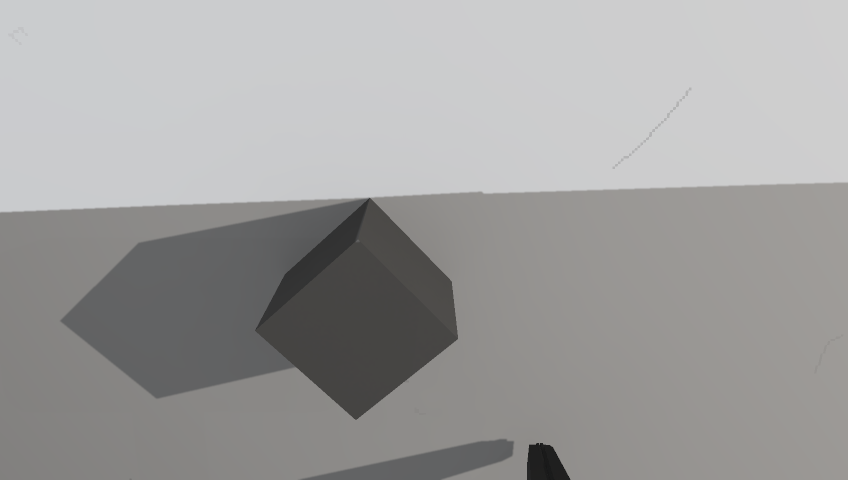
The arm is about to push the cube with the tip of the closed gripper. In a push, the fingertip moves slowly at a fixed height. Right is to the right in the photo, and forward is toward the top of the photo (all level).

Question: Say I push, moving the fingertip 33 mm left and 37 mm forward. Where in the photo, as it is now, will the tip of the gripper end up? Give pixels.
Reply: [399, 316]

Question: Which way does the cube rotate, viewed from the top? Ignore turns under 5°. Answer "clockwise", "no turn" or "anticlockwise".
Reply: no turn

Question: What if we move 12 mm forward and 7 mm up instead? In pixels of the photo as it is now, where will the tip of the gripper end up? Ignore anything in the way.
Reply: [547, 430]

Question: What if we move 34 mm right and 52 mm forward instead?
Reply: [714, 250]
